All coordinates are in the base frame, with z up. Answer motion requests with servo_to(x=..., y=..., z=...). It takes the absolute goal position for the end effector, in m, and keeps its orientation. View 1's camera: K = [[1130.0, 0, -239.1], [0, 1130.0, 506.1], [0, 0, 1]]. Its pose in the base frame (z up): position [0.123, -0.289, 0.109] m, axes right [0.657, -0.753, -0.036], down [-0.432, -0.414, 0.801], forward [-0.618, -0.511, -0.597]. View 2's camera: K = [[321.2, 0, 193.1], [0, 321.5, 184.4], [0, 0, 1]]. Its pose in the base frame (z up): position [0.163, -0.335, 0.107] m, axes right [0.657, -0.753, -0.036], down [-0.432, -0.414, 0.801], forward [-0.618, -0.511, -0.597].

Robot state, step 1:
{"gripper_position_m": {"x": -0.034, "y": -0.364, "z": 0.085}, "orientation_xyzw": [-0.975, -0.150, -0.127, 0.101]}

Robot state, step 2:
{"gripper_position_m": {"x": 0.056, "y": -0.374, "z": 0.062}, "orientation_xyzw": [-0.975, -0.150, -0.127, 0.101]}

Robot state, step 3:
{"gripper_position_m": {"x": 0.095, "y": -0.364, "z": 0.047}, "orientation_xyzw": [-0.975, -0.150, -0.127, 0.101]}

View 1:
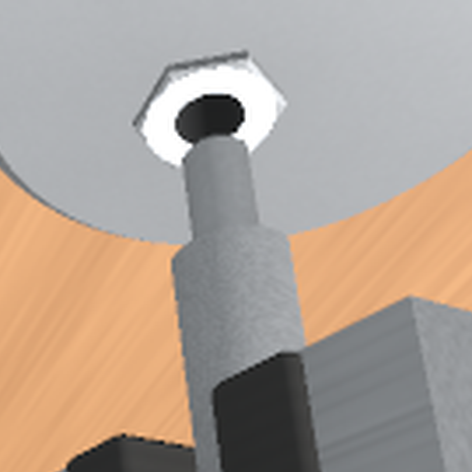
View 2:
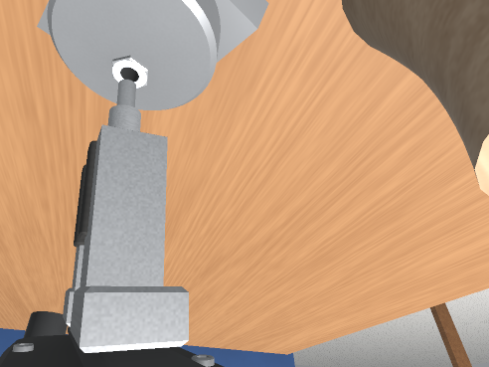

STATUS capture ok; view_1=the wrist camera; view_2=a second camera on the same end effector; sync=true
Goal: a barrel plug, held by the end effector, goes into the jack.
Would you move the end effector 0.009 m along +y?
servo_to(x=0.095, y=-0.355, z=0.047)

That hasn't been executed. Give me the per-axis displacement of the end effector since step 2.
{"x": 0.039, "y": 0.010, "z": -0.015}

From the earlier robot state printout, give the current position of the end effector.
{"x": 0.095, "y": -0.364, "z": 0.047}
